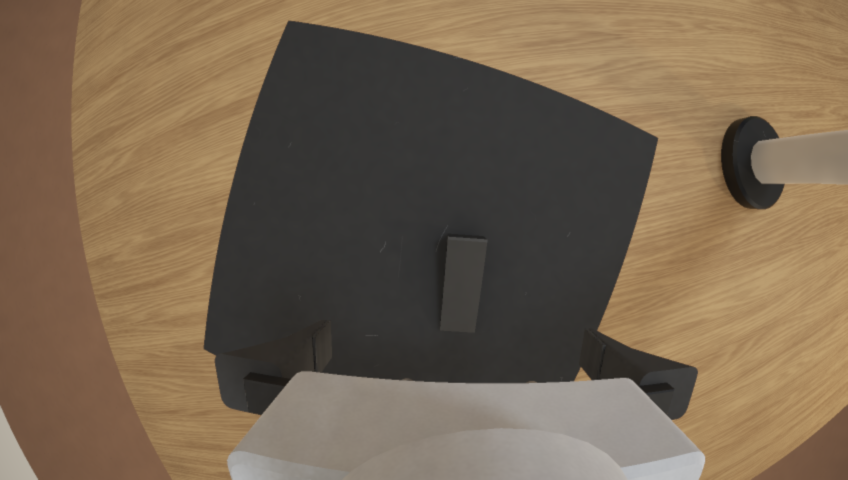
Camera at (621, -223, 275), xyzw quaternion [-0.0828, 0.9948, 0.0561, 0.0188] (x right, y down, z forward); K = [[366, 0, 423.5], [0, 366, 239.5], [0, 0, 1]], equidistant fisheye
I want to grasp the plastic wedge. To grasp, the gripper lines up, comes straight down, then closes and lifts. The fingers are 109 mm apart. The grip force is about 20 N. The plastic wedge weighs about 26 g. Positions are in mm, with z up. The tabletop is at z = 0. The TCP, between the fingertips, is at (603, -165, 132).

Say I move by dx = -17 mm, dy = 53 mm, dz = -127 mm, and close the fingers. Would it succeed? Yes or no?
No

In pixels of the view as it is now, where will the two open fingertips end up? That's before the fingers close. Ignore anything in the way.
(392, 345) and (527, 349)

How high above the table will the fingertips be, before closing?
5 mm

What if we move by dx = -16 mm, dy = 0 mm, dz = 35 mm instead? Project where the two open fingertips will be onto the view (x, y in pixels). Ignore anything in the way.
(347, 384) and (648, 383)

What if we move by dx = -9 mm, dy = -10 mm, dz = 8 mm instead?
(350, 328) and (612, 334)

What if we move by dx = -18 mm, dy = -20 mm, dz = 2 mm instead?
(376, 305) and (629, 310)

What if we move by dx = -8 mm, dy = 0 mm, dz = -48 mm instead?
(370, 310) and (564, 316)

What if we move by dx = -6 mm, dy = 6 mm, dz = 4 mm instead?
(341, 357) and (593, 363)

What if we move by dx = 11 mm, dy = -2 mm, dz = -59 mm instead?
(343, 294) and (530, 302)

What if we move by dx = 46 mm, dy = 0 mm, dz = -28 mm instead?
(266, 300) and (476, 313)

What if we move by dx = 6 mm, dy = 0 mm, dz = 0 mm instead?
(319, 335) and (570, 345)
